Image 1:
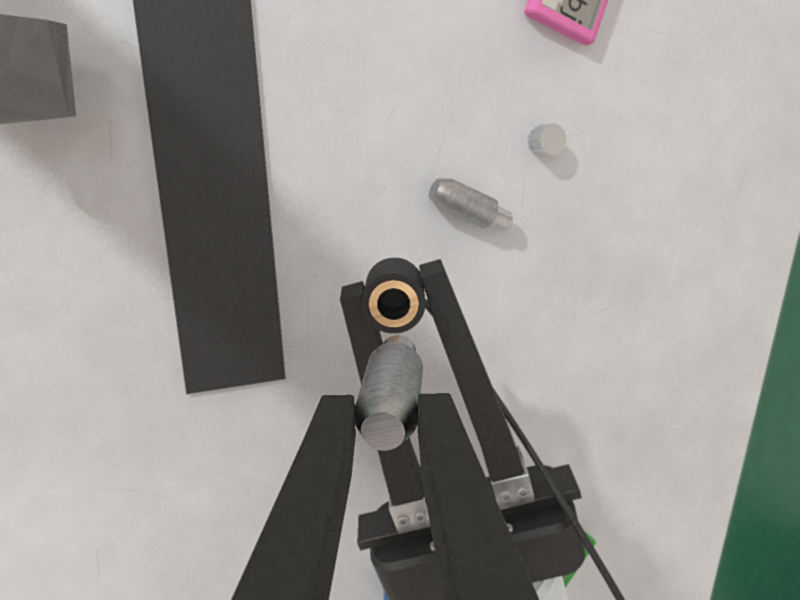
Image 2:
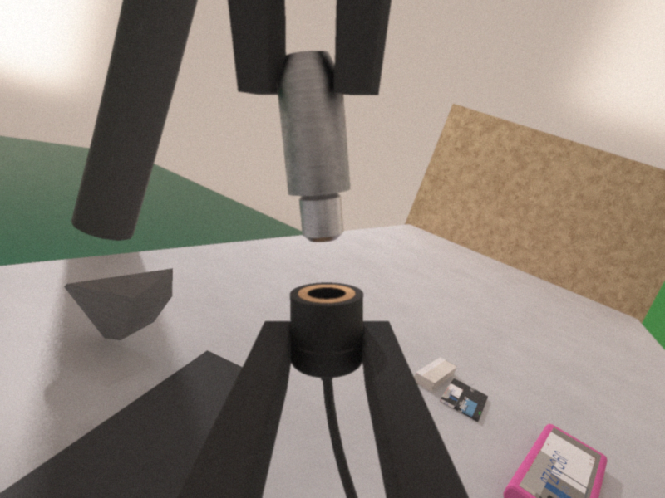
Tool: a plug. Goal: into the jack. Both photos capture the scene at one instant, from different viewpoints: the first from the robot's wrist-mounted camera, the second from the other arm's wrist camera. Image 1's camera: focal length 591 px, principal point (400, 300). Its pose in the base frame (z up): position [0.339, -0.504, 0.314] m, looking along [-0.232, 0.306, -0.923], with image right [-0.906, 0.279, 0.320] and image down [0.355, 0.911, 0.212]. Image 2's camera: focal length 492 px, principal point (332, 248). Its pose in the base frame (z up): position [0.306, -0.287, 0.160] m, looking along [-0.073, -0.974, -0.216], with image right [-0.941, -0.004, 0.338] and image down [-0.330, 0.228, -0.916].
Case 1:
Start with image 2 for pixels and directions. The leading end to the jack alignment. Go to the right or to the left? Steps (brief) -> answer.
Leading end at (323, 239), jack at (326, 293)
Gap along the axis ≈ 19.8 mm
Pushed straight in, it lands at (323, 303)
Its miss has a component of 2.8 px to the left
Scale that way ≈ 3.23 px/mm
Offset = 2.8 / 3.23 = 0.9 mm
Final answer: Right

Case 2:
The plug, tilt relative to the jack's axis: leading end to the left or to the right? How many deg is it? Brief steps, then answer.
Leading end at (323, 239)
50 mm back along its center line: (307, 56)
If it were straight, that would be at (322, 56)
The difference has a component of 15.6 px to the left
At about 3.75 px/mm, that's 15.6 / 3.75 = 4.2 mm
Its back end leans asin(4.2 / 50) = 5° that way, so its leading end points to the right
Final answer: 5 deg right

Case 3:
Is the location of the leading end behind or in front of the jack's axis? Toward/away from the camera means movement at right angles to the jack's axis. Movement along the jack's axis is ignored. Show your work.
Image 2: leading end at (323, 239), jack at (326, 293)
Image 1: leading end at (398, 349), jack at (393, 304)
Let g be the gap along the axis, d the offset away from image 2's camera, and s the offset to the right in image 2
s ≈ -0.9 mm
In image 2 it looks 15.7 mm out along the axis: 0.95 g + 0.32 d = 15.7
In image 1 it looks 15.3 mm out along the axis: 0.33 g - 0.89 d - 0.32 s = 15.3
Solving: g = 19.7 mm, d = -9.5 mm
Final answer: In front

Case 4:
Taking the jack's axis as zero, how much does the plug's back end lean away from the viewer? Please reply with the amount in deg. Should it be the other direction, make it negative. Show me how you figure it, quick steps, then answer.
If it were straight, the plug would be seen about 78° from end-on
It's seen about 77° from end-on
Its back end leans 78 - 77 = 1° toward the viewer, so its leading end points away from the viewer
Final answer: -1

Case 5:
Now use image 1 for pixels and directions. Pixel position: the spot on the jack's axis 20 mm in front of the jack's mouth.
(392, 323)

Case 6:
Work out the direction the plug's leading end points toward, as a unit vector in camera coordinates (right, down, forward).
[0.08, -0.35, 0.93]

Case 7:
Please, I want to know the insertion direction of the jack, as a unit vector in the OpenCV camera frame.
[0.00, -0.32, 0.95]

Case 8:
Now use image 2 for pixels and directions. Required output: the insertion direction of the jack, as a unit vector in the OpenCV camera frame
[0.00, 0.97, 0.23]

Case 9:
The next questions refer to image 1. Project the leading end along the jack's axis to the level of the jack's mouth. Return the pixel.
(399, 327)

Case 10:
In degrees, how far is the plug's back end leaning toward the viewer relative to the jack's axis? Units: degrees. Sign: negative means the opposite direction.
-2

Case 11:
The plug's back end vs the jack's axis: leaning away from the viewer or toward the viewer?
Away
